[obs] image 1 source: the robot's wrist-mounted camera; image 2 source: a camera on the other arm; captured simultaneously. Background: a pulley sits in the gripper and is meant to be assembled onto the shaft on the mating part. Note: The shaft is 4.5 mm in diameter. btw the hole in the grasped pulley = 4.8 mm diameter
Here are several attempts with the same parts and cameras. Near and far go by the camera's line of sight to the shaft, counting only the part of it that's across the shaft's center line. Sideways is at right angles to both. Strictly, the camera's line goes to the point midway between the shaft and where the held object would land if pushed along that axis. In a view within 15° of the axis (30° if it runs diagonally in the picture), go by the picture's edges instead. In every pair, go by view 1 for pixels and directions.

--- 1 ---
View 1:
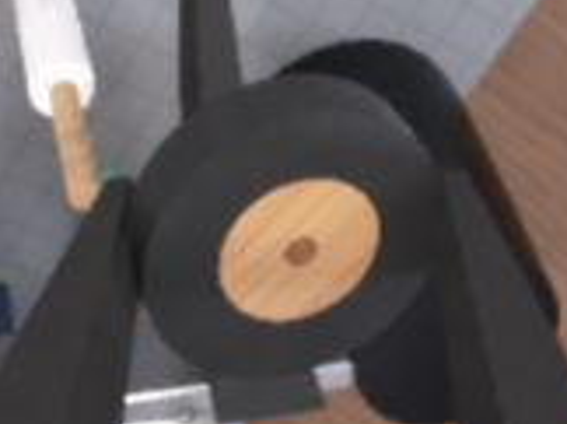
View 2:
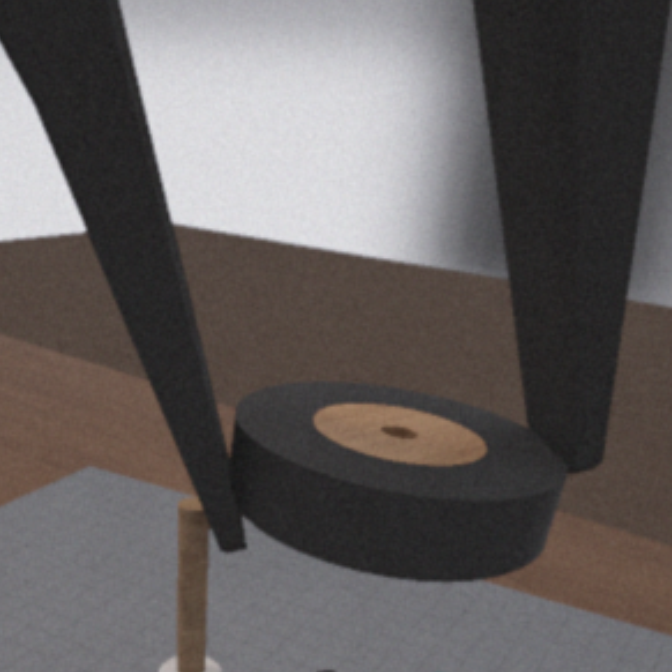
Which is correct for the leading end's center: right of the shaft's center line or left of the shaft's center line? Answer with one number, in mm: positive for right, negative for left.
23.6
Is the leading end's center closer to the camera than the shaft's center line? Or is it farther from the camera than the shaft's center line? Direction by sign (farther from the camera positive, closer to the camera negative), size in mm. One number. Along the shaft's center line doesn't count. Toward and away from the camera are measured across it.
10.4
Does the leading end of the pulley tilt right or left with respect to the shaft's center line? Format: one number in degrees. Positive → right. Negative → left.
-5
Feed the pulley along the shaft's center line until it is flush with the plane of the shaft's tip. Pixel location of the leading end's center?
(270,197)

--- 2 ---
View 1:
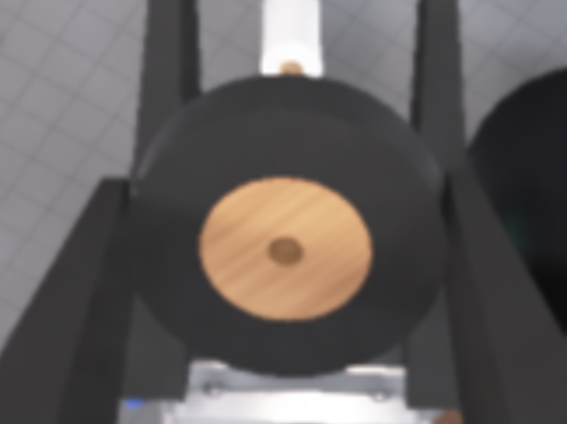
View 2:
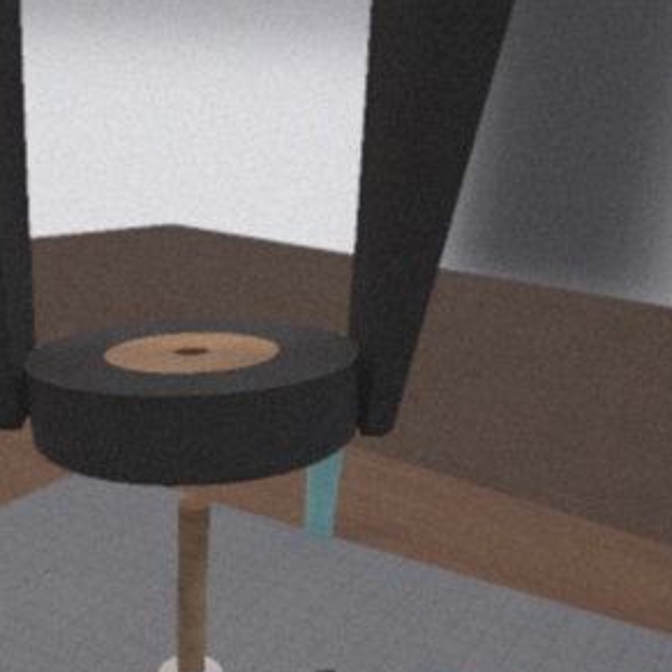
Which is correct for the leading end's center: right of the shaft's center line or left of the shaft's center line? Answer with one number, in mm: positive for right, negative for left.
0.0
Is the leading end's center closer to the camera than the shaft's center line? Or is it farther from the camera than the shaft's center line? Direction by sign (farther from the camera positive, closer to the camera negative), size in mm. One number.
-0.1
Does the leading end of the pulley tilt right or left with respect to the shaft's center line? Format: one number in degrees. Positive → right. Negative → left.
4
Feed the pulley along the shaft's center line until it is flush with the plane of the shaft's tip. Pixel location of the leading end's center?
(291,163)

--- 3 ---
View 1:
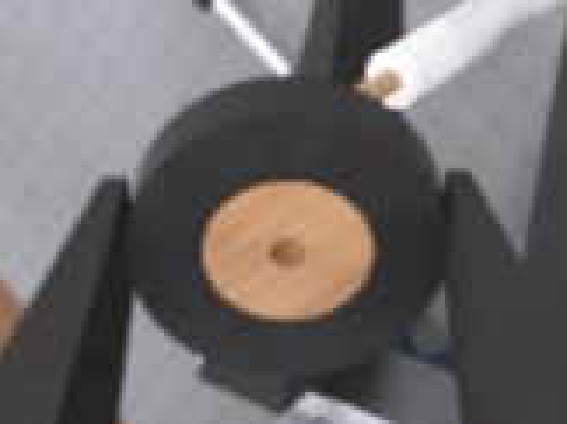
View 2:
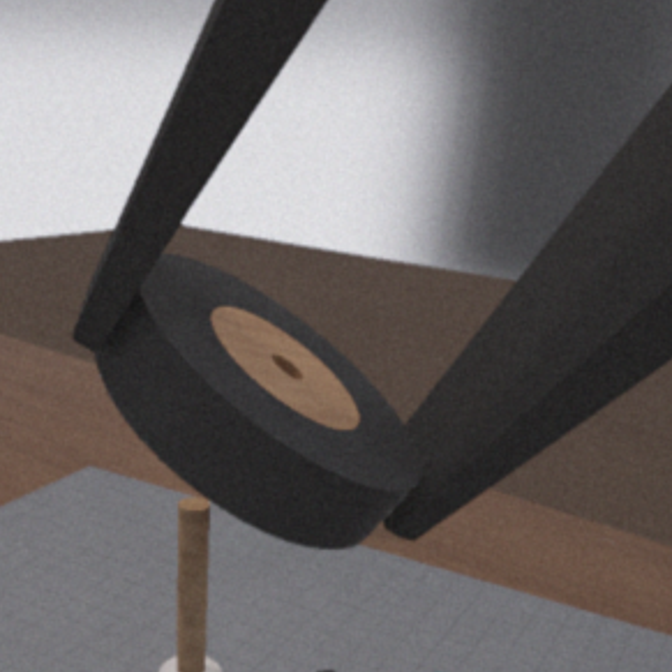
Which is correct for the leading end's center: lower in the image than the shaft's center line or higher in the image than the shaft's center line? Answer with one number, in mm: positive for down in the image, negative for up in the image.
7.2
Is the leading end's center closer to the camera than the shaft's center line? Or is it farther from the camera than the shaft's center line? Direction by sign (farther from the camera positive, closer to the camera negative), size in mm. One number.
-0.7
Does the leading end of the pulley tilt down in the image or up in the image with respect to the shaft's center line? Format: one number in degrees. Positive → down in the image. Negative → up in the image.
-28
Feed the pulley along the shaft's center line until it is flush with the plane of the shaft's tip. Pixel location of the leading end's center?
(332,174)

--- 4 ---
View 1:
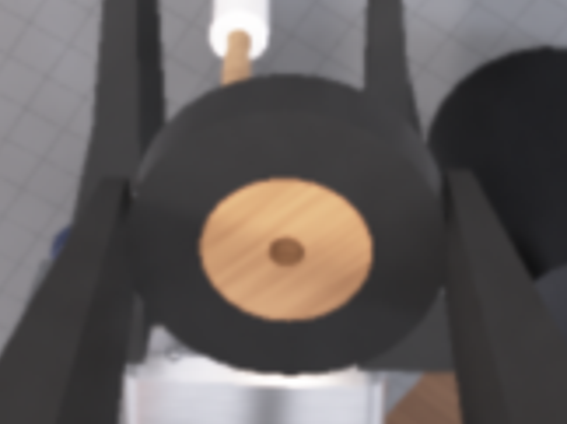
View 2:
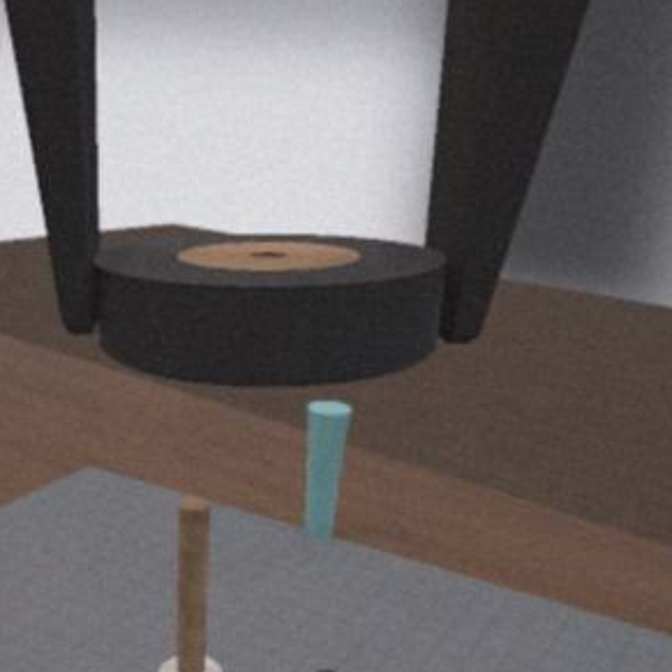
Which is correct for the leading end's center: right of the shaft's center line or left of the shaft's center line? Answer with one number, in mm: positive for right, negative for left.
9.0
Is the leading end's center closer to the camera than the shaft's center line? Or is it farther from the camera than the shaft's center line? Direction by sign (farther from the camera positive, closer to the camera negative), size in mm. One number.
-0.6
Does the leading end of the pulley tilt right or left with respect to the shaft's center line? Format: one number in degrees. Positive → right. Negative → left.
3
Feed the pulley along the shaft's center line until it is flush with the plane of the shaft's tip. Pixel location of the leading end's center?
(290,121)
